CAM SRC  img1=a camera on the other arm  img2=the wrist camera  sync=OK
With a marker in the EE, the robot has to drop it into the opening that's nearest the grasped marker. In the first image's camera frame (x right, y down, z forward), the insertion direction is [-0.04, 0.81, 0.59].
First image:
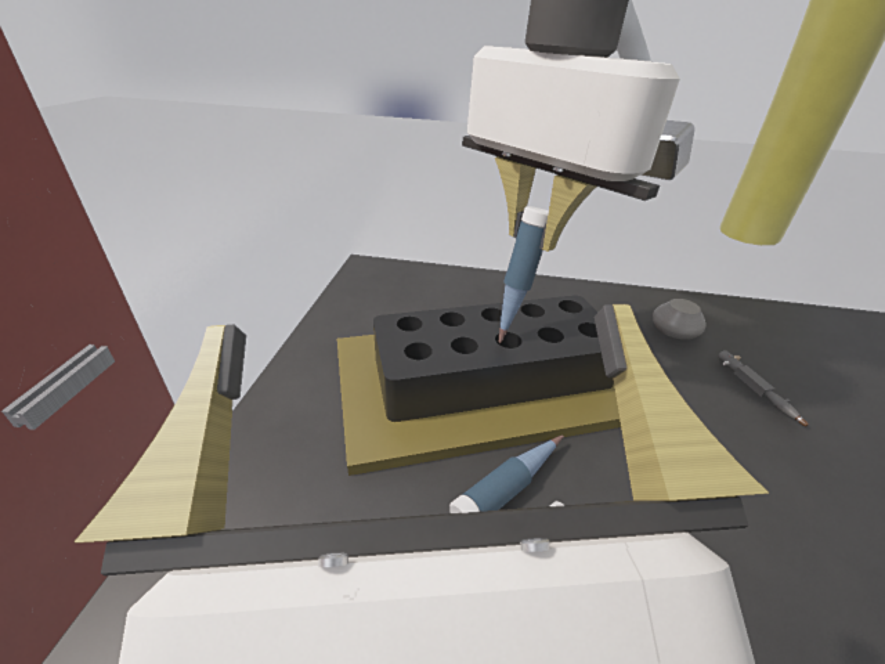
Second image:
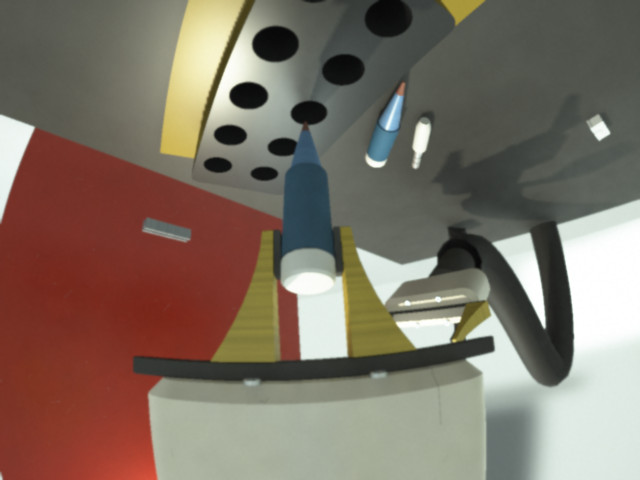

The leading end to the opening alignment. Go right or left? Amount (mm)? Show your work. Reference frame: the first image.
Leading end at (500, 341), opening at (508, 339)
Gap along the axis ≈ 0.6 mm
Pushed straight in, it lands at (499, 342)
Its miss has a component of 8.1 px left
Scale that way ≈ 1.52 px/mm
Offset = 8.1 / 1.52 = 5.3 mm
=> 5.3 mm right

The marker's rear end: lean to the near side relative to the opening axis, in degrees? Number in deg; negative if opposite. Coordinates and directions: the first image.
-13

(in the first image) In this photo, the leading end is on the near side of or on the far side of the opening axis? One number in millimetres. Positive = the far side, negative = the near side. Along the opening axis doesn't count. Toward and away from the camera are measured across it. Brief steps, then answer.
The first image: leading end at (500, 341), opening at (508, 339)
The second image: leading end at (305, 123), opening at (309, 113)
Let g be the gap along the axis, d the offset away from the first image's camera, and s the offset to the right in the first image
s ≈ -5.4 mm
In the first image it looks -2.0 mm out along the axis: 0.81 g + 0.59 d + 0.01 s = -2.0
In the second image it looks 4.8 mm out along the axis: 0.73 g - 0.56 d - 0.38 s = 4.8
Solving: g = 0.6 mm, d = -4.1 mm
=> -4.1

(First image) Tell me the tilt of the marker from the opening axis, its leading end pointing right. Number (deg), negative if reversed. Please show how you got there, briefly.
Leading end at (500, 341)
50 mm back along its center line: (521, 270)
If it were straight, that would be at (509, 274)
The difference has a component of 11.1 px right
At about 1.67 px/mm, that's 11.1 / 1.67 = 6.6 mm
Its rear end leans asin(6.6 / 50) = 8° that way, so its leading end points left
=> -8
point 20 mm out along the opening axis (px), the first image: (512, 315)
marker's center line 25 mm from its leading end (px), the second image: (305, 154)
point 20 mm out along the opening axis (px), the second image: (310, 145)
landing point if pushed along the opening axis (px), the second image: (305, 122)
